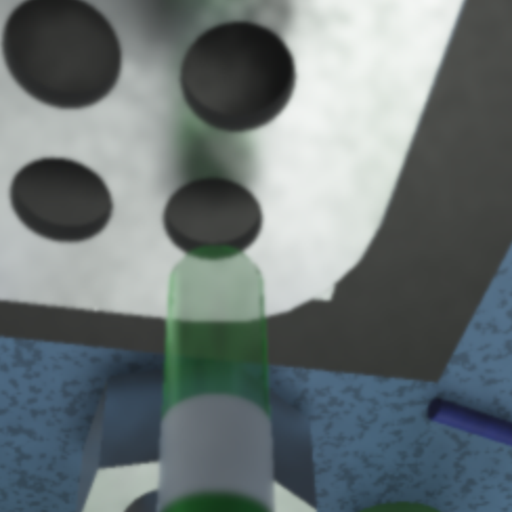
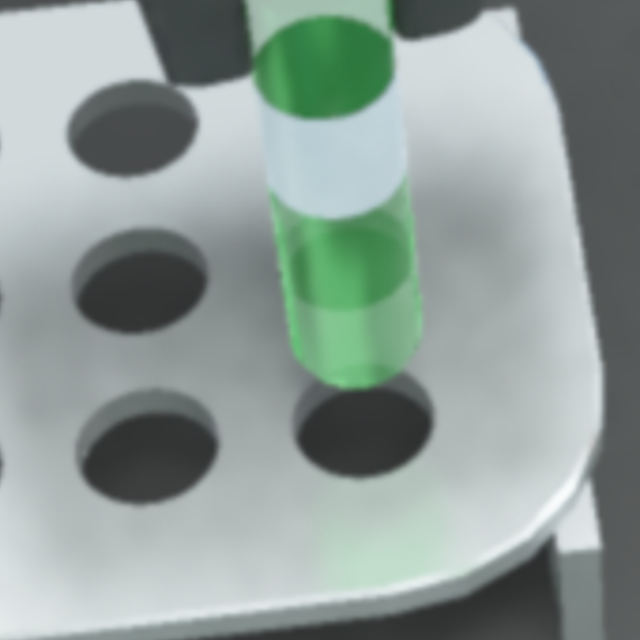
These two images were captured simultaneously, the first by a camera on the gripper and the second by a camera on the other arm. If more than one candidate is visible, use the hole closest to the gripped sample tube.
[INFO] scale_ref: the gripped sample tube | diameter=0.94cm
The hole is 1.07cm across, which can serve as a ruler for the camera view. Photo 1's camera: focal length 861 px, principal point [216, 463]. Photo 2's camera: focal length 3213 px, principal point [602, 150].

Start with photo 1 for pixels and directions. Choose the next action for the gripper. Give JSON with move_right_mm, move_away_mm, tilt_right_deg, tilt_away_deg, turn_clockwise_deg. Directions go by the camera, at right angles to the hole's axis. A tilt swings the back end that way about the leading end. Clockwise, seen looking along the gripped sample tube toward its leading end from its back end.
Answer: {"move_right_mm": -0.4, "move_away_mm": 0.1, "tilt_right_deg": 0, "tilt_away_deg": 0, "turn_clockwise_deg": 0}
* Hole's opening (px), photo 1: [212, 220]
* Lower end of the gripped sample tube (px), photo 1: [216, 279]
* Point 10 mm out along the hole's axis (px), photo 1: [212, 285]
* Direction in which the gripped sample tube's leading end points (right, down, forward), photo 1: [0.00, -0.81, 0.59]
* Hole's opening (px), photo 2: [363, 420]
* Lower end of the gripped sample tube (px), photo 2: [357, 340]
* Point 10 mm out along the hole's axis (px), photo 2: [352, 336]
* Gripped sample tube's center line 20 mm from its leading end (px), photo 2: [335, 155]
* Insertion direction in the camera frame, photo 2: [0.02, 0.66, 0.75]
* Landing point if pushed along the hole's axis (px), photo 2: [367, 417]
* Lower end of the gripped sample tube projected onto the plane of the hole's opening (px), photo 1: [216, 219]

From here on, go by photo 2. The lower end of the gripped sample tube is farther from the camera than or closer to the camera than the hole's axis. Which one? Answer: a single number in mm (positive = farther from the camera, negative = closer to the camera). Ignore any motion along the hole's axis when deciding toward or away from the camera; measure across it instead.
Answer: 0.2
